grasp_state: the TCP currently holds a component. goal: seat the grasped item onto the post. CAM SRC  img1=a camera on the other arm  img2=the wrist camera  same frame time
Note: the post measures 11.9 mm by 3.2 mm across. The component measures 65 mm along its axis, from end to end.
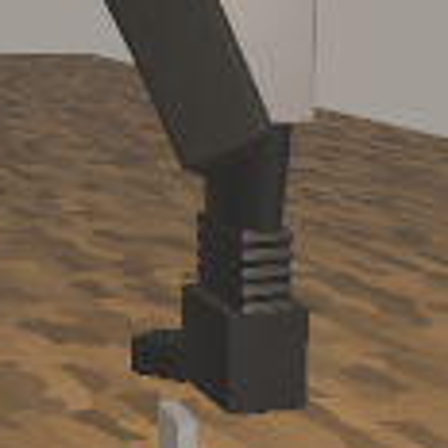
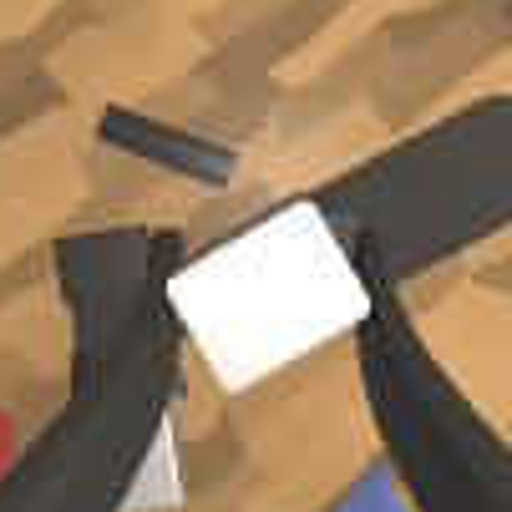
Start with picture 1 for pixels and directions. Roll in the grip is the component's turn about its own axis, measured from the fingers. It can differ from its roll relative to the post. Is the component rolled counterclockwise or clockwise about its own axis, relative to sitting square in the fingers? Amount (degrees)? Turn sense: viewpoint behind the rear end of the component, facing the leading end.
Counterclockwise, 30.6°

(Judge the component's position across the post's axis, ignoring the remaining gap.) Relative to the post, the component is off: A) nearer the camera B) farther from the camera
B

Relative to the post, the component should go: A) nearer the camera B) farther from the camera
A

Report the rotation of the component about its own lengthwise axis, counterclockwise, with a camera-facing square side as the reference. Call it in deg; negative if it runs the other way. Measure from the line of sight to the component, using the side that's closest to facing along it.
20.8

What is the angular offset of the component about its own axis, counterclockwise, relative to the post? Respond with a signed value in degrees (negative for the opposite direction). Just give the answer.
2.2

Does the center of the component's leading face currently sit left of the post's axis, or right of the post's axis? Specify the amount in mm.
Right, 10.1 mm

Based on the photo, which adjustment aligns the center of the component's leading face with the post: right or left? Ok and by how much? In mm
Left, 10.1 mm
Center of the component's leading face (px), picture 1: [243, 393]
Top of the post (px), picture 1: [177, 411]
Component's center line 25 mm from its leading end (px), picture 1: [243, 233]
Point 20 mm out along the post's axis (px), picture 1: [177, 281]
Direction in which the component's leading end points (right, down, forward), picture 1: [-0.02, 0.92, 0.40]
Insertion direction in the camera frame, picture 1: [-0.05, 0.92, 0.39]
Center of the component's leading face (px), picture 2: [268, 251]
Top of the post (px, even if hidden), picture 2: [316, 300]
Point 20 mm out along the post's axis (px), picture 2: [320, 313]
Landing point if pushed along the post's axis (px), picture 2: [268, 250]
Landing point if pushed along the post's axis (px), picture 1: [243, 400]
